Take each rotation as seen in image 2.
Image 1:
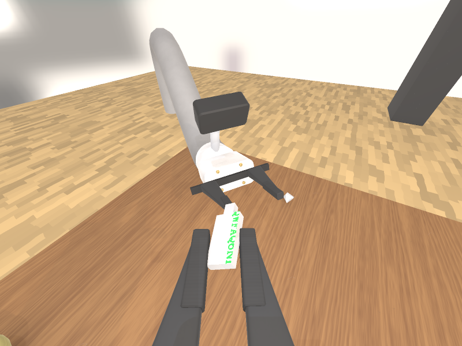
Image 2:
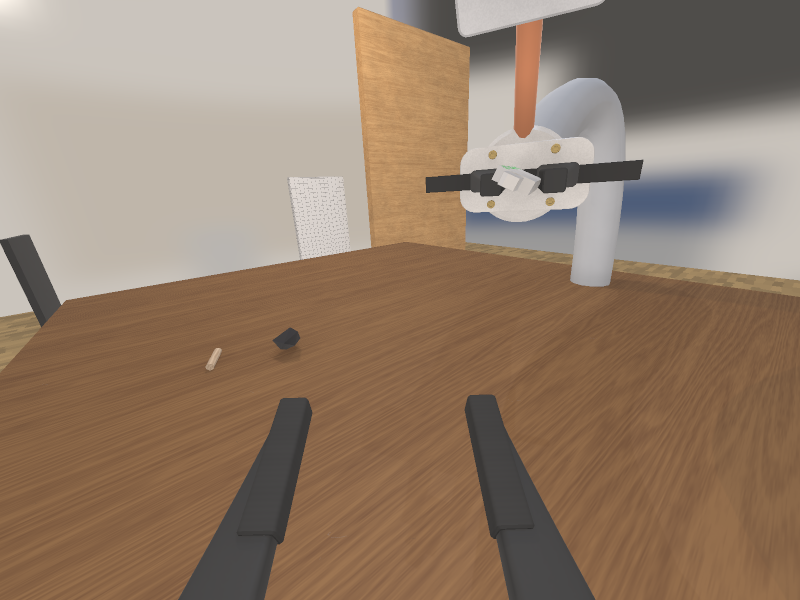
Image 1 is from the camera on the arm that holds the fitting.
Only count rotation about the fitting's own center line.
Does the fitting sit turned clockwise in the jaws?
Yes

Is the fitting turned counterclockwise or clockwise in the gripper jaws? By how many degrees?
26.6 degrees clockwise
